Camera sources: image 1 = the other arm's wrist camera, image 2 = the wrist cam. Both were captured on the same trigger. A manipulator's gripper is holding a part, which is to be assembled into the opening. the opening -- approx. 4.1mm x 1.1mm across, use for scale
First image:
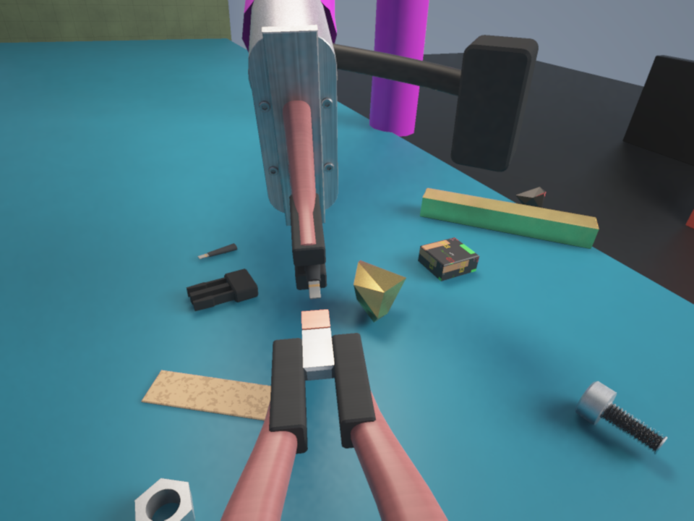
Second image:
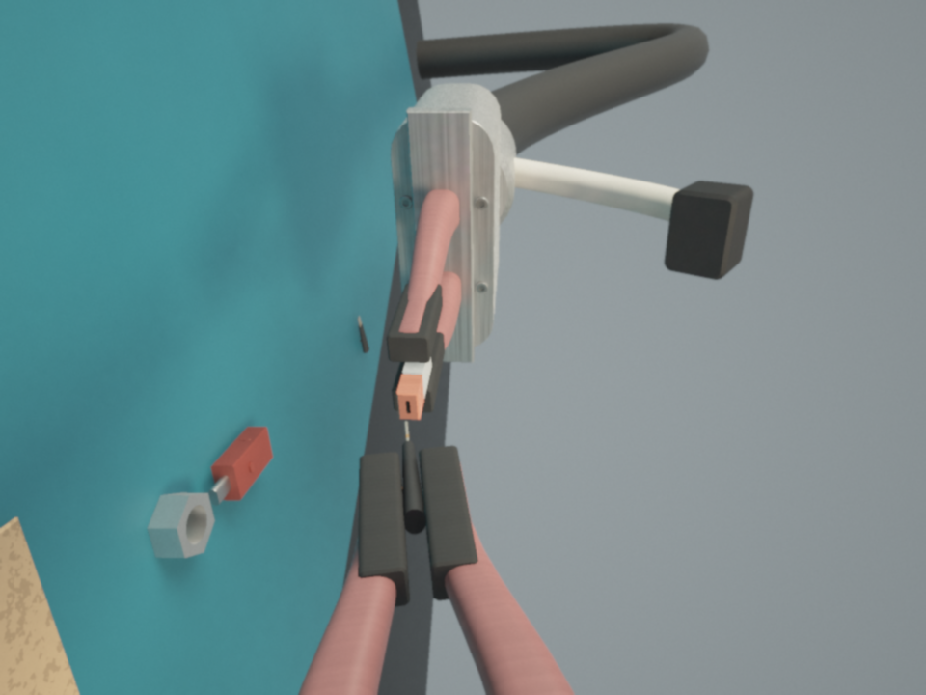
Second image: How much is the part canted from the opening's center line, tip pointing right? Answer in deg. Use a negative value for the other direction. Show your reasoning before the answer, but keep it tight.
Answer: Tip at (406, 427)
20 mm back along its center line: (412, 491)
If it were straight, that would be at (390, 490)
The difference has a component of 20.9 px right
At about 4.87 px/mm, that's 20.9 / 4.87 = 4.3 mm
Its back end leans asin(4.3 / 20) = 12° that way, so its tip points left
So: -12

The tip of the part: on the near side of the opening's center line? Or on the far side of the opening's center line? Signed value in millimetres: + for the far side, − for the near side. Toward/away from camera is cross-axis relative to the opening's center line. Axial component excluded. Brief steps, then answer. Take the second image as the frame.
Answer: The second image: tip at (406, 427), opening at (408, 407)
The first image: tip at (315, 298), opening at (315, 316)
Let g be the gap along the axis, d the offset away from the second image's camera, and s the offset to the right in the second image
s ≈ 0.8 mm
In the second image it looks 4.6 mm out along the axis: 0.64 g + 0.76 d = 4.6
In the first image it looks 5.8 mm out along the axis: 0.65 g - 0.2 d + 0.73 s = 5.8
Solving: g = 7.9 mm, d = -0.6 mm
So: -0.6

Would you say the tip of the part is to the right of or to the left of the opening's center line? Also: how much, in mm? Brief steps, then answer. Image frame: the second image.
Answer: Tip at (406, 427), opening at (408, 407)
Gap along the axis ≈ 7.8 mm
Pushed straight in, it lands at (411, 406)
Its miss has a component of 3.2 px right
Scale that way ≈ 4.1 px/mm
Offset = 3.2 / 4.1 = 0.8 mm
So: 0.8 mm right

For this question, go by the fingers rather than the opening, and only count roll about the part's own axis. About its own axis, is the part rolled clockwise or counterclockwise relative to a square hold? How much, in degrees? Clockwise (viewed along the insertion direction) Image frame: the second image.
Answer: 0°
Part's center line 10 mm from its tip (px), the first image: (313, 275)
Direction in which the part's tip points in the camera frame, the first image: [0.12, 0.72, -0.68]
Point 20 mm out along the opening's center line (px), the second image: (393, 465)
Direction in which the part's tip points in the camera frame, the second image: [-0.14, -0.55, 0.82]
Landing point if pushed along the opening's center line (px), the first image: (316, 313)
